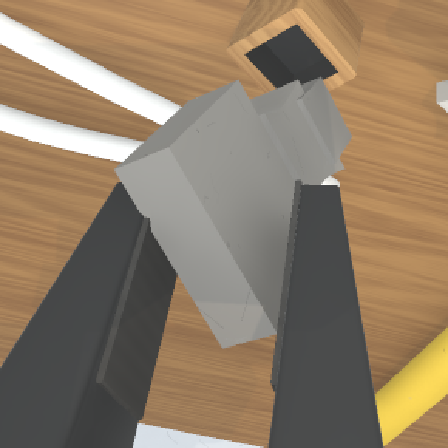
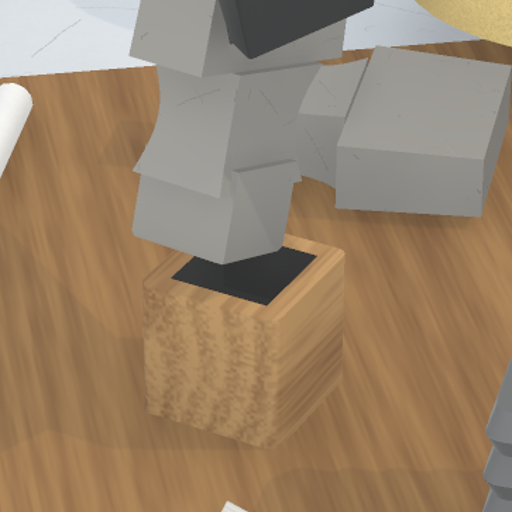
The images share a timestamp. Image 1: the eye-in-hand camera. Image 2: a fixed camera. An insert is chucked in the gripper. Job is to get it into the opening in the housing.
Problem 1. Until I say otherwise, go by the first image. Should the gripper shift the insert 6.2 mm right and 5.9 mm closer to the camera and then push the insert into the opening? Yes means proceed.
No. That move goes the wrong way. Tilt the insert's tail end 13.8° right and 12.7° farther from the camera, pivoting on its tip. Roll it 5.4° counterclockwise, as seen from its tail end. Move the insert 6.2 mm left and 5.9 mm closer to the camera. Then guide it straight in.
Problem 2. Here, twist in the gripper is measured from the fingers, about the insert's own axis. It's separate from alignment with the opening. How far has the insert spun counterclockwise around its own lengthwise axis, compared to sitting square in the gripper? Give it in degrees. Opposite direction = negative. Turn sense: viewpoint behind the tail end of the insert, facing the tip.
27.3
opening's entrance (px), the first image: (291, 63)
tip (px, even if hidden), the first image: (308, 117)
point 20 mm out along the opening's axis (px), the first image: (271, 129)
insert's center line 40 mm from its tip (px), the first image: (212, 233)
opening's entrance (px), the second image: (244, 266)
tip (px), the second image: (206, 243)
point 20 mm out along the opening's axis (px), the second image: (244, 127)
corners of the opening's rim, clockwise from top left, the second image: (170, 278), (223, 229), (317, 255), (266, 306)
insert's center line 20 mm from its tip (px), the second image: (233, 86)
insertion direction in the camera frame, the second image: [-0.04, 0.86, 0.51]
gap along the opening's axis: 7.7 mm
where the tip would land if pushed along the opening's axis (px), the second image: (207, 297)
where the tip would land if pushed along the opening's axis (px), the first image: (314, 92)
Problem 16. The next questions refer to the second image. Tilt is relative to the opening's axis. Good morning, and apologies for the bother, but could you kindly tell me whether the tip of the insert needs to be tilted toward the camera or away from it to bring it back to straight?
Away
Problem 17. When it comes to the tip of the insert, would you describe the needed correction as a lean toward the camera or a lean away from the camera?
Away
